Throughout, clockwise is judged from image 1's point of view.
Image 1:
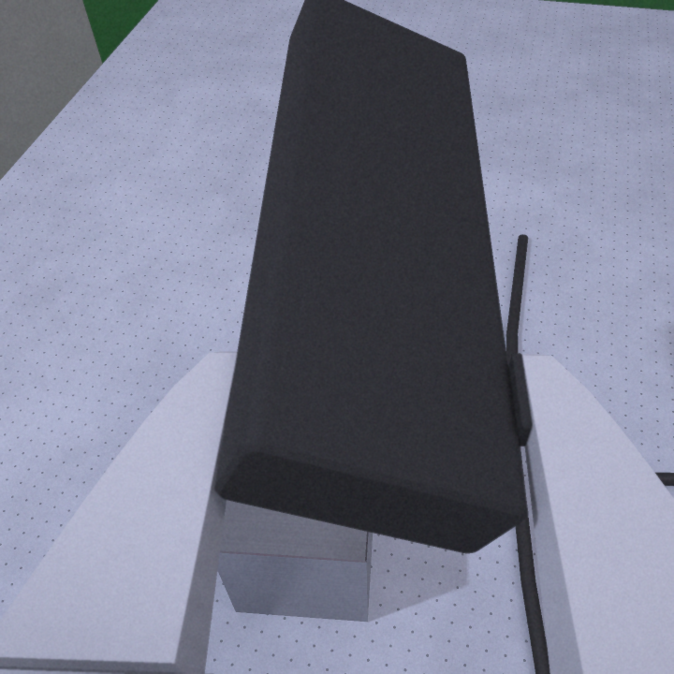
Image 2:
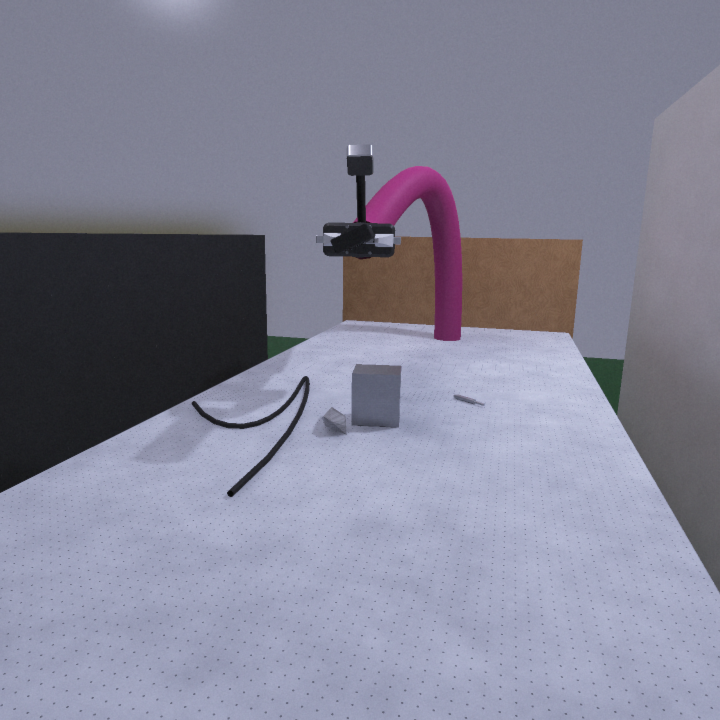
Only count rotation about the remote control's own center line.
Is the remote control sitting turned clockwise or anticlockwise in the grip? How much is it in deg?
25.5 deg clockwise
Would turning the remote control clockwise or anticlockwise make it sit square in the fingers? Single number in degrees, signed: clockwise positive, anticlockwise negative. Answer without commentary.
-25.5
